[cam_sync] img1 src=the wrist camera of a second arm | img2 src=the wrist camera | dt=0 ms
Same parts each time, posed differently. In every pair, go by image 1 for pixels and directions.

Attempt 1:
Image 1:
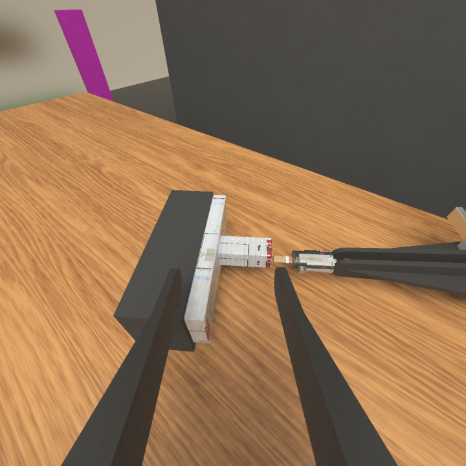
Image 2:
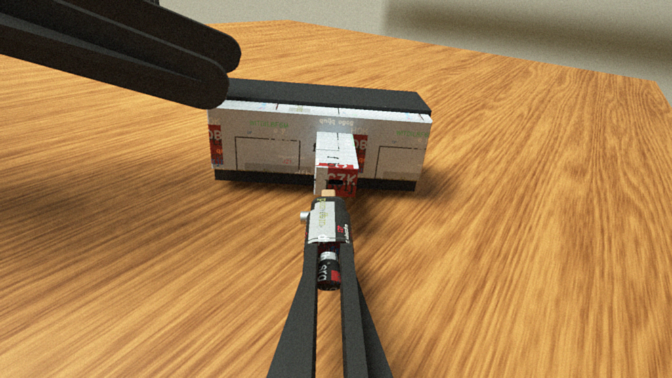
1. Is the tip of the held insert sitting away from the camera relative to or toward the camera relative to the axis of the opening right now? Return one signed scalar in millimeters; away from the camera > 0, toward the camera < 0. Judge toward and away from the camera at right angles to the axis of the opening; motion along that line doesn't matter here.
0.9

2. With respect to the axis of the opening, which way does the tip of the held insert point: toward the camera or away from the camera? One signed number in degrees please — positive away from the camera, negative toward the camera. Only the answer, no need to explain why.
1

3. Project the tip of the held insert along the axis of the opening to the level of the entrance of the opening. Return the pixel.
(270, 258)

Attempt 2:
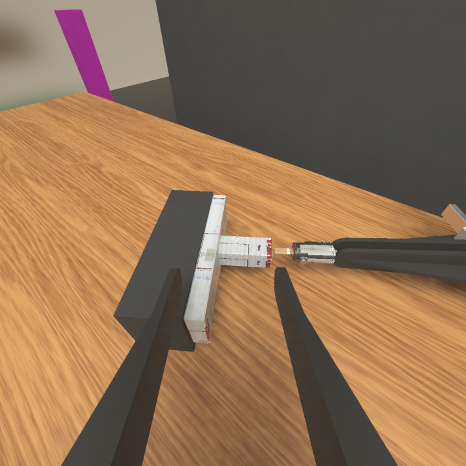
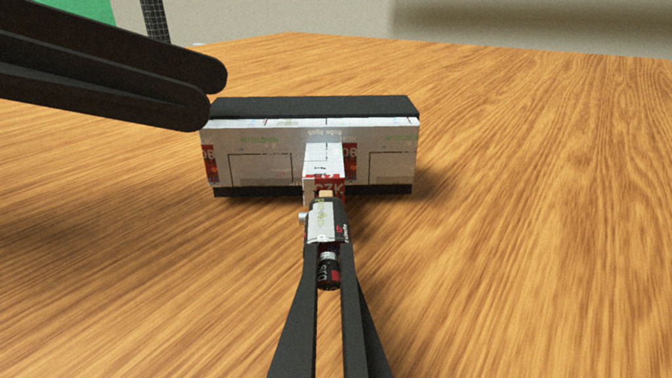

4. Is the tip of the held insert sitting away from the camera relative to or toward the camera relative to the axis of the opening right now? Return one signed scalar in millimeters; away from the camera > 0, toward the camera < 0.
-0.5

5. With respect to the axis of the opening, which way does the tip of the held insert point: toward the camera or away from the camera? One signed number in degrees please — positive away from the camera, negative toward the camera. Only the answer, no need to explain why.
0

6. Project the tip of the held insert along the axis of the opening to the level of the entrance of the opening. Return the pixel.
(271, 250)

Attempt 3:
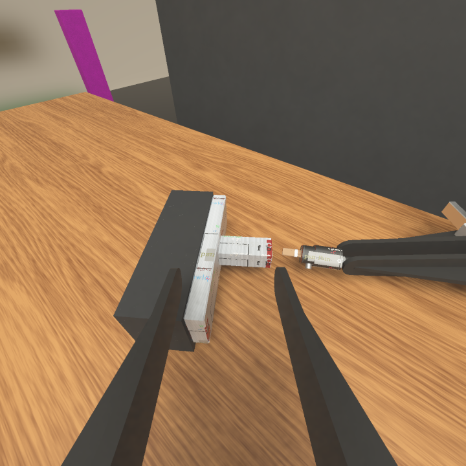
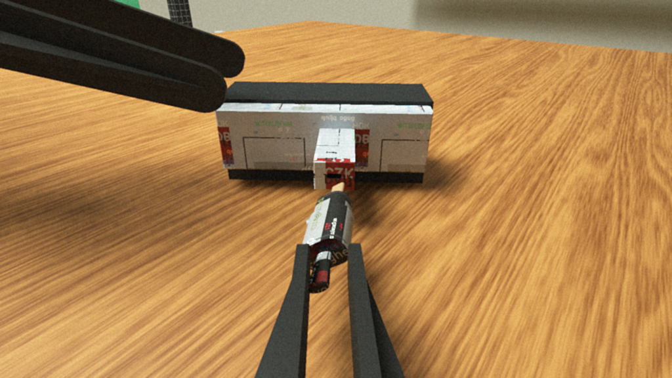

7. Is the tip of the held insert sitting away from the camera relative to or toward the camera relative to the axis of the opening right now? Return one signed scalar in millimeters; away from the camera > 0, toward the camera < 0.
1.5

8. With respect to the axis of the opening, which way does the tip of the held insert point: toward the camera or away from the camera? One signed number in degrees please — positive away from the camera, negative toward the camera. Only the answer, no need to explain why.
1

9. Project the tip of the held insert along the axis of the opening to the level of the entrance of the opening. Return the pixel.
(270, 250)

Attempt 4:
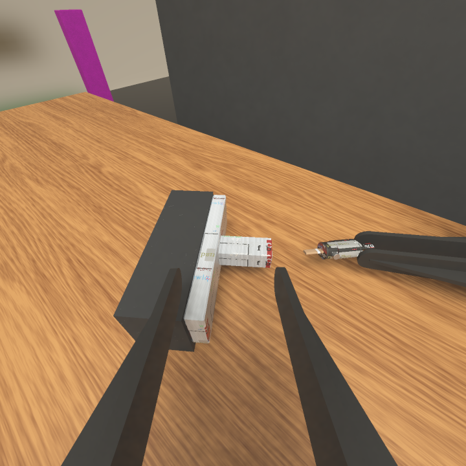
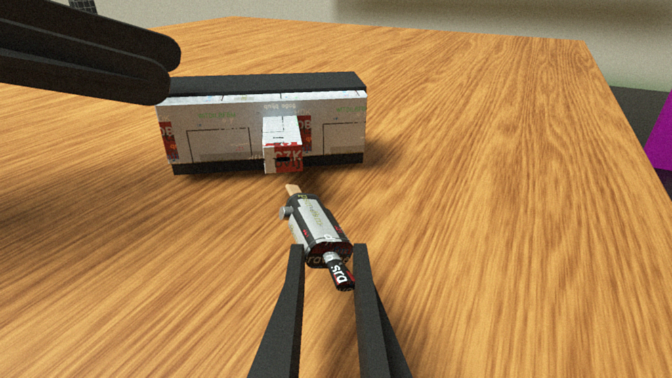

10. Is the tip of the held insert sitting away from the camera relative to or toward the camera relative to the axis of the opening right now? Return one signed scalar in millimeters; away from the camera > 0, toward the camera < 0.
1.8

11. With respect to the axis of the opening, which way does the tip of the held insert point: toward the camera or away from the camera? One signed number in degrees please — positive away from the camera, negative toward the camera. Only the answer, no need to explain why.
-12

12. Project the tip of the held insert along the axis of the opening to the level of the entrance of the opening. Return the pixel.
(270, 250)

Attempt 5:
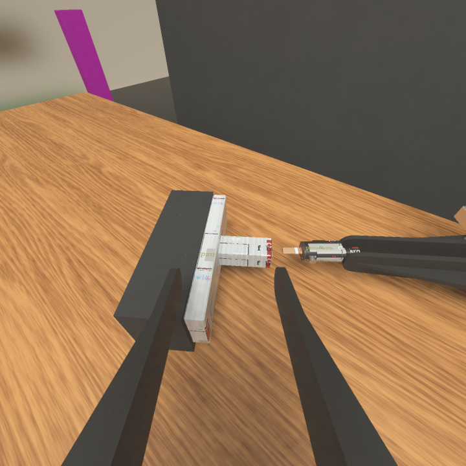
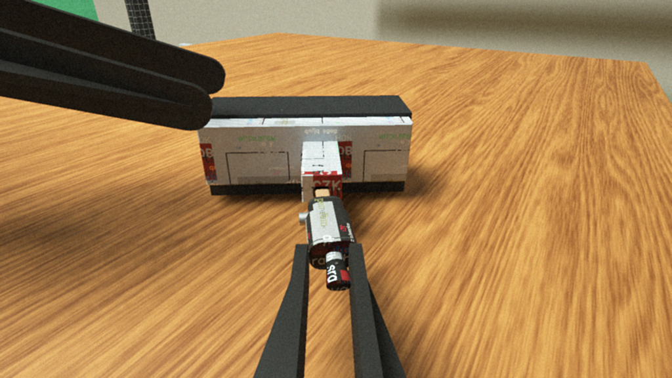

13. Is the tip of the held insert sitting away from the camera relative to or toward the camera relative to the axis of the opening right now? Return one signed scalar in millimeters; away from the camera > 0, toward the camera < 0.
-2.8

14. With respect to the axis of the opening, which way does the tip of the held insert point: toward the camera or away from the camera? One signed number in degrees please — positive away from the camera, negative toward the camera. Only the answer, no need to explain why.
-3

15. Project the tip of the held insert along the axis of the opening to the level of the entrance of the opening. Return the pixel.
(271, 250)
